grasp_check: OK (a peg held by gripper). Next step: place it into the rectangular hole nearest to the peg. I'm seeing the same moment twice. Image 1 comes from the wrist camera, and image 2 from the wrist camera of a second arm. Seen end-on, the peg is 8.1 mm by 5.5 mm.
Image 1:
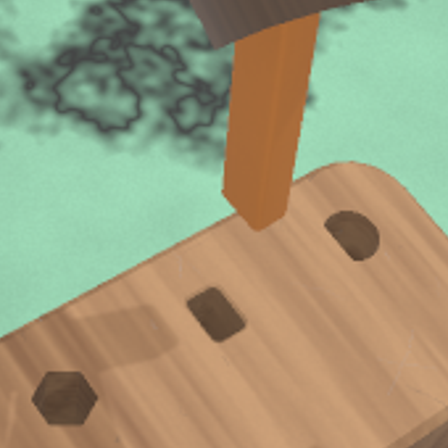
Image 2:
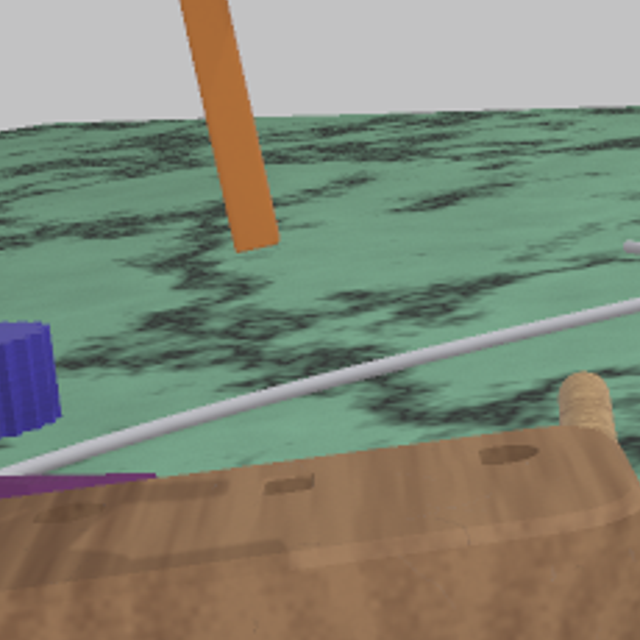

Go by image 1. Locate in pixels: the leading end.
(253, 203)
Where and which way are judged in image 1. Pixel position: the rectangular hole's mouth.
(216, 312)
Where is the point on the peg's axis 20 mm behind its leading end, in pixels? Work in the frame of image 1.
(265, 111)
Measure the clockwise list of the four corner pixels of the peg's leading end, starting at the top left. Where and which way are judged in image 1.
(218, 192), (251, 172), (289, 214), (256, 234)
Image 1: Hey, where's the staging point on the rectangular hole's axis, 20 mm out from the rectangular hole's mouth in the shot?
(236, 243)
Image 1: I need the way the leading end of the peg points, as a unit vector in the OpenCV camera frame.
[0.04, 0.47, 0.88]
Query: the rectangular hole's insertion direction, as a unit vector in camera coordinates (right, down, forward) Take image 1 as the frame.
[-0.05, 0.49, 0.87]
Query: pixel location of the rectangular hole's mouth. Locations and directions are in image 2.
(287, 483)
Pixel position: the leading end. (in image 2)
(258, 245)
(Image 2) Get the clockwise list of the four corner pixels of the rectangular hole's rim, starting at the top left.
(264, 478), (311, 472), (310, 488), (261, 495)
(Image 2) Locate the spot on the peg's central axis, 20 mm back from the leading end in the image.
(223, 89)
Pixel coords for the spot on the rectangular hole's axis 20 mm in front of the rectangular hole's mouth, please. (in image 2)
(267, 329)
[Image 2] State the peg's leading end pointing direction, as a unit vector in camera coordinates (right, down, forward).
[0.21, 0.98, 0.08]
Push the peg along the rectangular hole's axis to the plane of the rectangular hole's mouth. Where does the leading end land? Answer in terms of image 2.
(289, 484)
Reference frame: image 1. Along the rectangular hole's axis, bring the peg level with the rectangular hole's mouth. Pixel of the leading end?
(220, 315)
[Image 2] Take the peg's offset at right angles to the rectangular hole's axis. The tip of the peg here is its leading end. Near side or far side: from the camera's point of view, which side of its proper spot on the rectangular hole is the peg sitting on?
Near side
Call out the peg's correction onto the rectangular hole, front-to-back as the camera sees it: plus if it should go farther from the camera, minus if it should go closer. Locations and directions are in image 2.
+1 mm
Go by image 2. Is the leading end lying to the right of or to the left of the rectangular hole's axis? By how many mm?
0 mm
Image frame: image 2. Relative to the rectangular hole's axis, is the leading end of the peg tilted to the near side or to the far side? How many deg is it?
2 deg to the near side
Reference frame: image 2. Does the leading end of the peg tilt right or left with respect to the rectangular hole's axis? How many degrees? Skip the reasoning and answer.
5 deg right
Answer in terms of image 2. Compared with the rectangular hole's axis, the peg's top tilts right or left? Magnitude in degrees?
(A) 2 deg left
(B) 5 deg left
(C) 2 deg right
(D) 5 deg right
B
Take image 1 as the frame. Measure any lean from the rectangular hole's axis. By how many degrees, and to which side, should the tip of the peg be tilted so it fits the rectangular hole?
5° to the left
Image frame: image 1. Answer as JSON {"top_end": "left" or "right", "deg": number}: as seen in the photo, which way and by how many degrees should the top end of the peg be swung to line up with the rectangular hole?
{"top_end": "right", "deg": 5}
